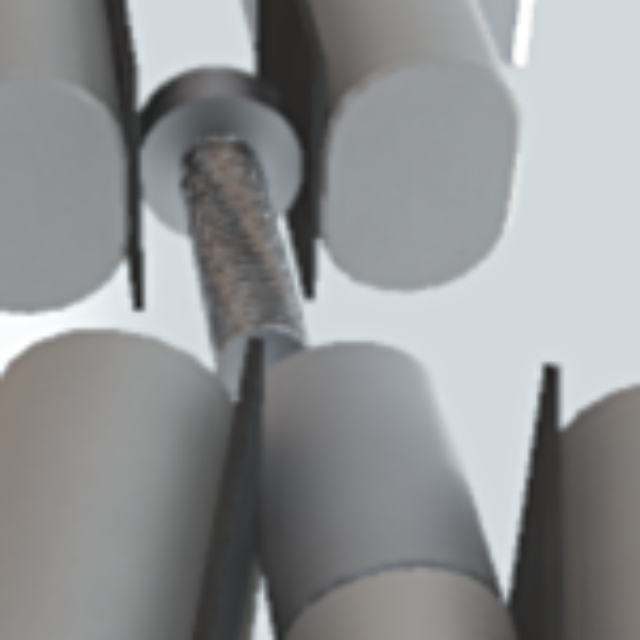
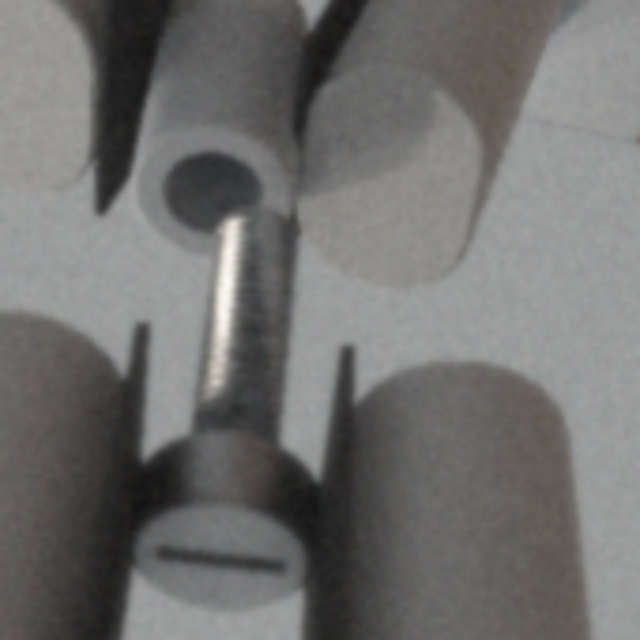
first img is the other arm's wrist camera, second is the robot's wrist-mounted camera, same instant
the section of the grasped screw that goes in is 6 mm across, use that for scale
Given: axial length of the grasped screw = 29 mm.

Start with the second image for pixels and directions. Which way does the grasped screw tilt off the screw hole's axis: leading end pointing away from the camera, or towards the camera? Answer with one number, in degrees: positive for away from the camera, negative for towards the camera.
-5
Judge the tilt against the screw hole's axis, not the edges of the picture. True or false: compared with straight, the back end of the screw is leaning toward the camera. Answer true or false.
false
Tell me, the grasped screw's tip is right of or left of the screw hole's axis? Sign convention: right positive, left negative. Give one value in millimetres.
+3.7
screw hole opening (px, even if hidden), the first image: [339, 418]
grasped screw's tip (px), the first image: [265, 367]
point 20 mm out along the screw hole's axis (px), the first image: [290, 218]
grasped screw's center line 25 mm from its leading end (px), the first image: [218, 163]
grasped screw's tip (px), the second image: [258, 237]
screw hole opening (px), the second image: [213, 194]
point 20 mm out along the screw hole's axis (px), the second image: [186, 371]
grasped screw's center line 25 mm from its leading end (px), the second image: [226, 506]
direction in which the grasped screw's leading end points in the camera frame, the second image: [0.09, -0.74, 0.67]
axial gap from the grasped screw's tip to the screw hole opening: 4.9 mm
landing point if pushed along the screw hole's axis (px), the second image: [263, 197]
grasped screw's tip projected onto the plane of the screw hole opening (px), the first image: [276, 420]
